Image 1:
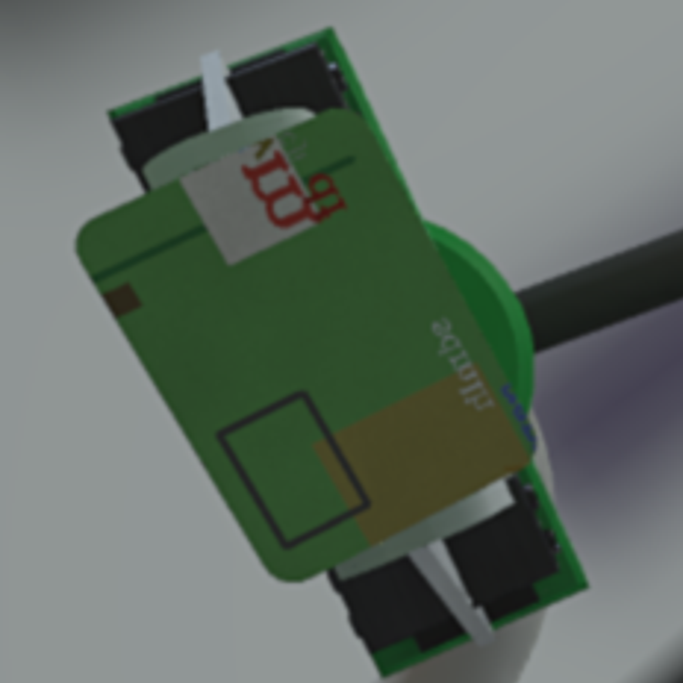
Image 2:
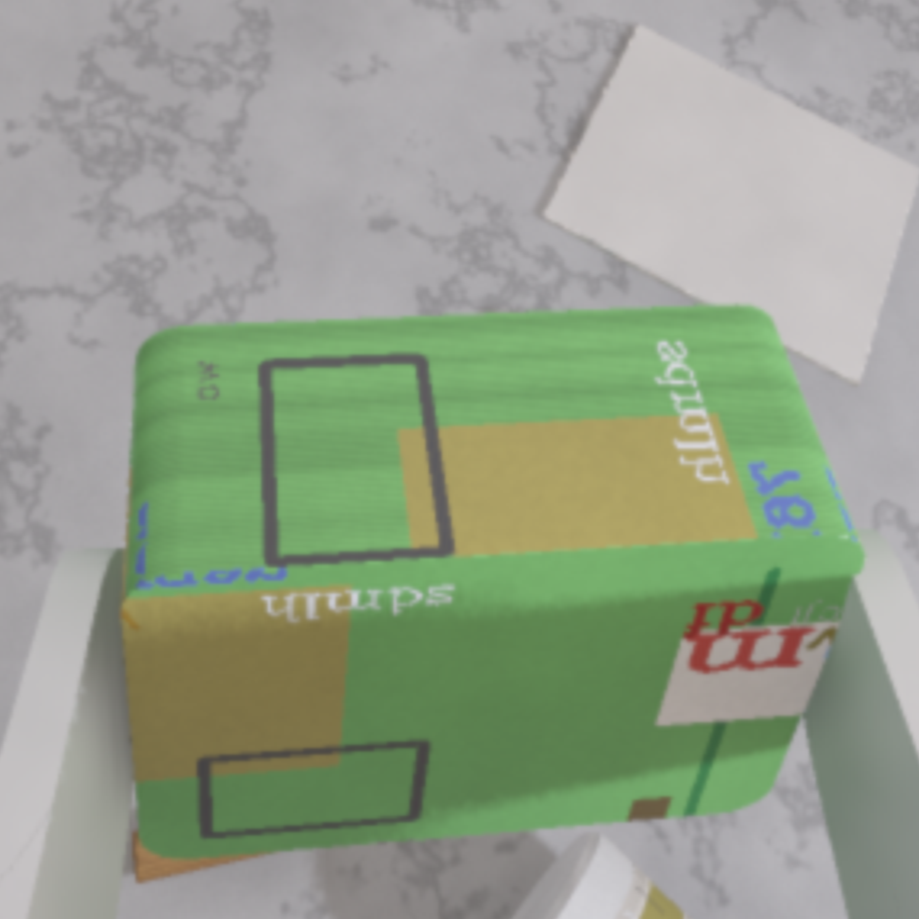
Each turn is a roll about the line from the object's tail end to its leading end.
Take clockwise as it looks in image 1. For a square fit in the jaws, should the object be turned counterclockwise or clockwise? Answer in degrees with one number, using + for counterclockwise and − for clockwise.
-4
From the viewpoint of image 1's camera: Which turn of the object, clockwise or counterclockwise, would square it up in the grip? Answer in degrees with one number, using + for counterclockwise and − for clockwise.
-4
